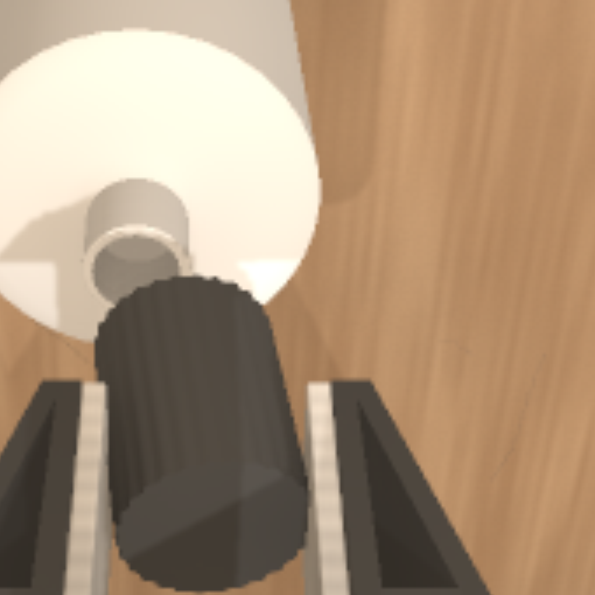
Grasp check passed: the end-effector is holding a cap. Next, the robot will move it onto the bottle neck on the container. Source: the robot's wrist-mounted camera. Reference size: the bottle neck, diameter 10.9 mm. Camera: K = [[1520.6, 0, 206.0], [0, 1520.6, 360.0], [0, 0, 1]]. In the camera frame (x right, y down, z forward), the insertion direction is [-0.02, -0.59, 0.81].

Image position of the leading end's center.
[183, 343]

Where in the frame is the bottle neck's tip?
[136, 273]

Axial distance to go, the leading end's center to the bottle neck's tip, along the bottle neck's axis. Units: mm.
13 mm

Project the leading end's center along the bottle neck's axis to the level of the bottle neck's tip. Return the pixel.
[181, 267]

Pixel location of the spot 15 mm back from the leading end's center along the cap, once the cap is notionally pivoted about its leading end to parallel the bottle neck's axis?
[185, 444]

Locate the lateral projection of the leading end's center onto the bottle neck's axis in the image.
[134, 348]

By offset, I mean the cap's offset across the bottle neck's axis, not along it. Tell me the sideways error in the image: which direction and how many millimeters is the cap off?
Right, 5 mm

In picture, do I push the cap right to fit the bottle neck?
No

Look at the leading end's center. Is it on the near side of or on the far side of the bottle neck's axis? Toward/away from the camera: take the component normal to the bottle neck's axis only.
near side

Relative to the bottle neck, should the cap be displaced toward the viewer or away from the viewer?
Away from the viewer

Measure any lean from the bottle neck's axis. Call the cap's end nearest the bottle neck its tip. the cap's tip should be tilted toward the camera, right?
no

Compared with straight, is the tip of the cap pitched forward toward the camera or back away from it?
The tip is pitched forward toward the camera.

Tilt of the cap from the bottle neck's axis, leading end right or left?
left

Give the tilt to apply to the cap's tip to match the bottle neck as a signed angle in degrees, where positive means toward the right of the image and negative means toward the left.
+6°
